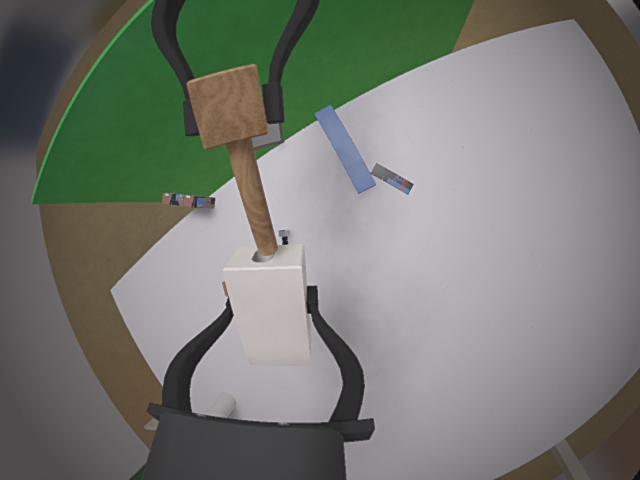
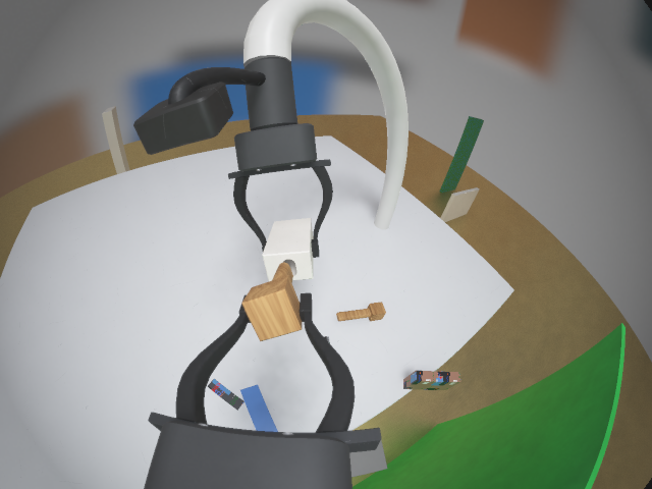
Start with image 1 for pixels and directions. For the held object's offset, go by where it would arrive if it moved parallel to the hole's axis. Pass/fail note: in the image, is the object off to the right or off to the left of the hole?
Off to the right
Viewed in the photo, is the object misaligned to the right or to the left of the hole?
Right
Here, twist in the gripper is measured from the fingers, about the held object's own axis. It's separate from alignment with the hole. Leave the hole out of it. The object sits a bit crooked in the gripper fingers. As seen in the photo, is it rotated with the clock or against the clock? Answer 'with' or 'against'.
against
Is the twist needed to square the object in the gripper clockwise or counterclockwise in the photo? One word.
clockwise
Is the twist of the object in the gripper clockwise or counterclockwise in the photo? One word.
counterclockwise
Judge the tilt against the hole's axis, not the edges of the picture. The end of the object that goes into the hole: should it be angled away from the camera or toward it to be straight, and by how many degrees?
Toward the camera, 17°
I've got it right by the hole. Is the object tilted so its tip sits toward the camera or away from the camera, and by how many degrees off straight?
Tip away from the camera, 17°
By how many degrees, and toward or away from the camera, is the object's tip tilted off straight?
17 degrees, away from the camera.
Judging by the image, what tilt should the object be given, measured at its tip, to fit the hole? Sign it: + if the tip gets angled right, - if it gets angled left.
-7°
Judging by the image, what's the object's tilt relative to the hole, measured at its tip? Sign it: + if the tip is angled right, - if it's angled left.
7°
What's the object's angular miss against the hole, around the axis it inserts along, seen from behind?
13 degrees counterclockwise
